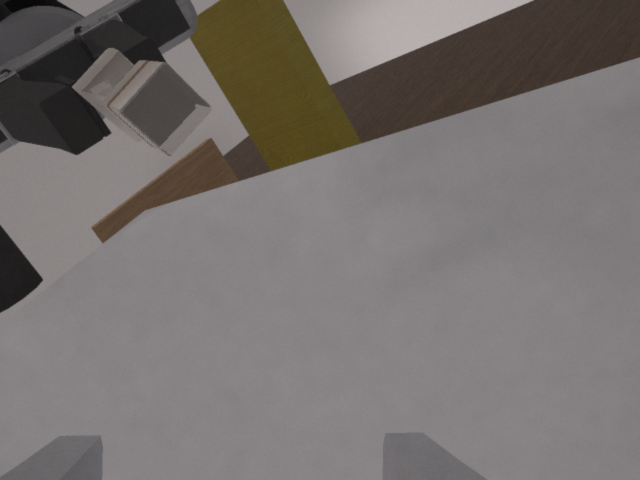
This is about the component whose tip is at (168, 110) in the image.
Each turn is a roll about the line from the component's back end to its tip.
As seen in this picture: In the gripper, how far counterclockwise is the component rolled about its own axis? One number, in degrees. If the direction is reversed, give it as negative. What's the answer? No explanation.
15.4
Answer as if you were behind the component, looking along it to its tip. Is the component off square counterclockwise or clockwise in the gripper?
clockwise
